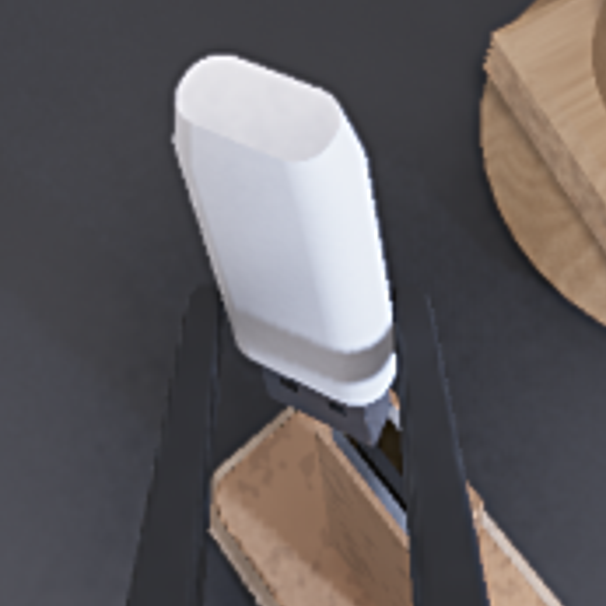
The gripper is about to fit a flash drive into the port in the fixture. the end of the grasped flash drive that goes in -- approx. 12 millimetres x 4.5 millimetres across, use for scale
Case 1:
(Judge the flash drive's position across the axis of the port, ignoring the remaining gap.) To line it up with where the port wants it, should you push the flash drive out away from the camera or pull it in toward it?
Pull in
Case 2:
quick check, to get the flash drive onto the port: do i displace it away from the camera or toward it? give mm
toward the camera, 4.3 mm
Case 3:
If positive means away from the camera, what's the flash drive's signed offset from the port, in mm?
+4.3 mm
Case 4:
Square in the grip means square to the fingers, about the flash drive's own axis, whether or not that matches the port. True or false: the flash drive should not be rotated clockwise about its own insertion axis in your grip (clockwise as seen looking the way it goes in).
True
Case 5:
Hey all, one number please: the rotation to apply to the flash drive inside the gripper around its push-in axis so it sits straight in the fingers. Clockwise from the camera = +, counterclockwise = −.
-28°
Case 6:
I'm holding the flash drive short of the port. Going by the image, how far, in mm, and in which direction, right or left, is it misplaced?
6.3 mm, left
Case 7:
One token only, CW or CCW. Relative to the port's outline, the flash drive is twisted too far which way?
CCW
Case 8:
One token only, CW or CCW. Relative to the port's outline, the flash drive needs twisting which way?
CW
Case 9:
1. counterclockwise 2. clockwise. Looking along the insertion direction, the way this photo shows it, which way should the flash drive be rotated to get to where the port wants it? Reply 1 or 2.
2
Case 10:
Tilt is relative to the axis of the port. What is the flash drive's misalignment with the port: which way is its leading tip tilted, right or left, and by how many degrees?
Right, 4 degrees
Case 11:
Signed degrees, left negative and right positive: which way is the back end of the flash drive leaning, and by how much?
-4°
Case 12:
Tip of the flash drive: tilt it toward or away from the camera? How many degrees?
Away, 5°
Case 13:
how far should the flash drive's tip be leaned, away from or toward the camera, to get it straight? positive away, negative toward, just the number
+5°
